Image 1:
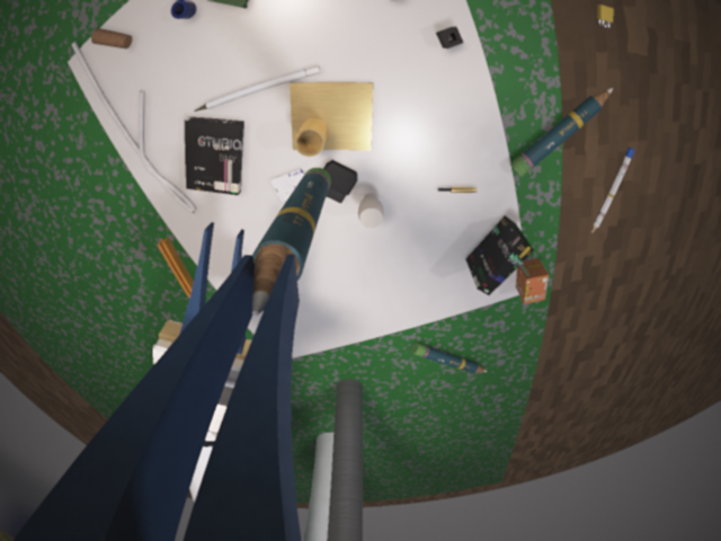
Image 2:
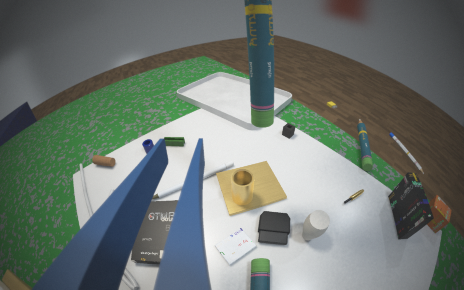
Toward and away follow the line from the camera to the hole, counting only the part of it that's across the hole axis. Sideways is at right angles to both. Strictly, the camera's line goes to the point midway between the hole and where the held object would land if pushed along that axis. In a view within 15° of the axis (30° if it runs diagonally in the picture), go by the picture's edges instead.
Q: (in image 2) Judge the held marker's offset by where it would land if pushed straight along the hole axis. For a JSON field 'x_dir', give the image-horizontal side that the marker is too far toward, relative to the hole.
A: right

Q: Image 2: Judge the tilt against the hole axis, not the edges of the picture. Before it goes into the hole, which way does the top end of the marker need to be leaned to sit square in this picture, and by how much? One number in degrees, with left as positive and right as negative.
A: -4°

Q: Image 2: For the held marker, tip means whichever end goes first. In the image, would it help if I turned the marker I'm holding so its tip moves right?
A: No

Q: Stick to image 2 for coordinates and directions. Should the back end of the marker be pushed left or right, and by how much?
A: Right, 4°

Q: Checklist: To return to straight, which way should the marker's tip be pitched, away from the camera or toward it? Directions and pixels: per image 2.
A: The tip should be pitched 8° away from the camera.

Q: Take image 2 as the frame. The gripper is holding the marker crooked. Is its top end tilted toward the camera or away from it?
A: away
